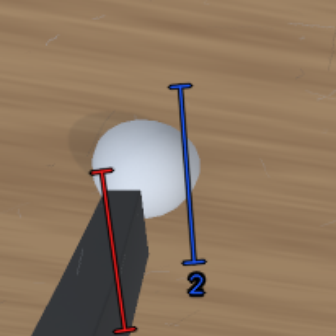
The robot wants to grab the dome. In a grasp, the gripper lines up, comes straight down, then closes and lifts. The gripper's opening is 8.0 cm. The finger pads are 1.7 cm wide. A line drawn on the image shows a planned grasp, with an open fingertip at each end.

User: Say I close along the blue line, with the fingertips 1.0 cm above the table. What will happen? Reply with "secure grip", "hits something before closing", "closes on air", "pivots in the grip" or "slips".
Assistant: slips
